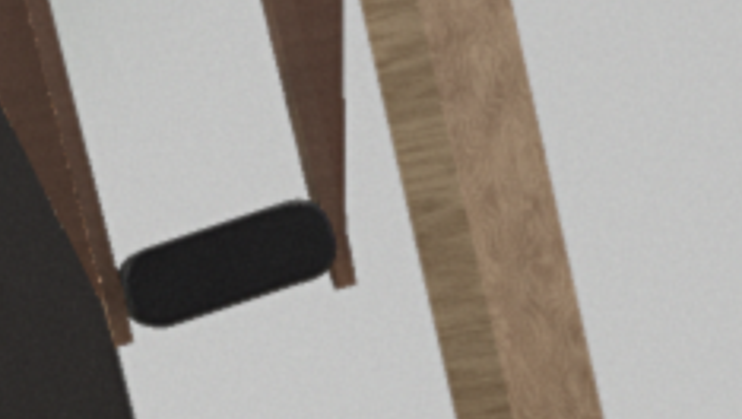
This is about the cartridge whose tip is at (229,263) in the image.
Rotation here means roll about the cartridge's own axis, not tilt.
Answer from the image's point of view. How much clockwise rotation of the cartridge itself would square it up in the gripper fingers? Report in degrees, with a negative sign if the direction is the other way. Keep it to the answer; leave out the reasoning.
+3.6
